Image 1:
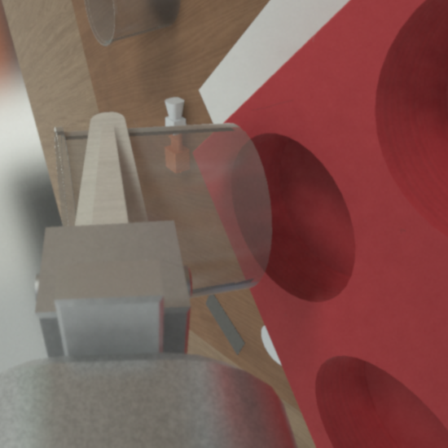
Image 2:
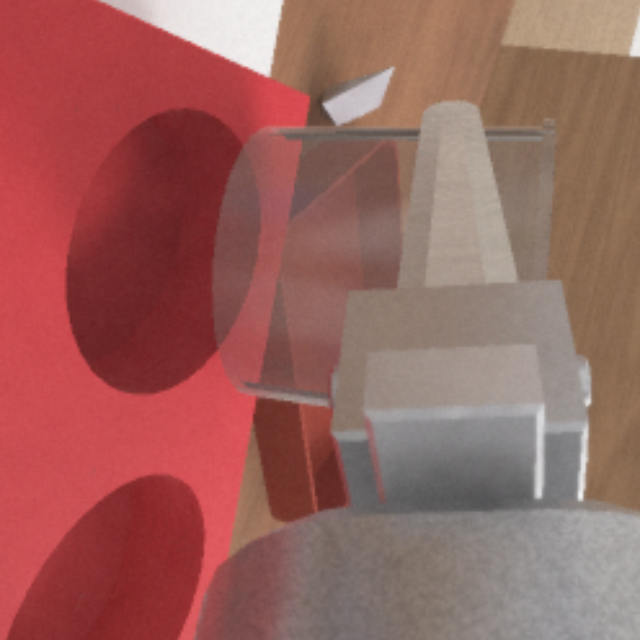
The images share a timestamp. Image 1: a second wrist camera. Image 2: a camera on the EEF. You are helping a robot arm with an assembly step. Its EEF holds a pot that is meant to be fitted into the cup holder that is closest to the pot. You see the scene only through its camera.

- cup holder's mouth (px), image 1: (283, 218)
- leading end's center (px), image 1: (232, 205)
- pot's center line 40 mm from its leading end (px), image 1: (98, 220)
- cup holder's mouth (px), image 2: (178, 253)
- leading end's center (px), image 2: (266, 260)
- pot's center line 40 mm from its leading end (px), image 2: (486, 277)
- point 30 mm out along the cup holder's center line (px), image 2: (326, 286)
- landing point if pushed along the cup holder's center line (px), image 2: (207, 248)
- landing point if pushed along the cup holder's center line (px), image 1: (269, 193)
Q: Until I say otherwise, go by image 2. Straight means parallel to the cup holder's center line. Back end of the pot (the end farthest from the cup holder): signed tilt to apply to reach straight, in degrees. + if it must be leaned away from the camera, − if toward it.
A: -12°
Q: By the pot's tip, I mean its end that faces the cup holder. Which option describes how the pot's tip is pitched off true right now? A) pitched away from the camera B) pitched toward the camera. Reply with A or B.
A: B
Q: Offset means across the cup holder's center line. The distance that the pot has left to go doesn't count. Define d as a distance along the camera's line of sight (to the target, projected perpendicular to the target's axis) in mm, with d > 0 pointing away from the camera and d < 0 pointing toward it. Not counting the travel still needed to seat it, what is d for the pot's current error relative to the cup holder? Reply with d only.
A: 8.1
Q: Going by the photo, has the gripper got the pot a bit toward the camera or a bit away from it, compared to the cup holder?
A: A bit away from the camera, 8.1 mm.
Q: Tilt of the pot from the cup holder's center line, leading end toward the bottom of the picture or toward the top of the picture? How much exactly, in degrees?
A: down, 8 degrees
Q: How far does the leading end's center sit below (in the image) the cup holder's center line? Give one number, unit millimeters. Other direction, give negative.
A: -2.1
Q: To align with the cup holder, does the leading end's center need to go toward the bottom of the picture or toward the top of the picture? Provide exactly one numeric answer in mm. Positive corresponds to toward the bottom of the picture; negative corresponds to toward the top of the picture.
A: 2.1
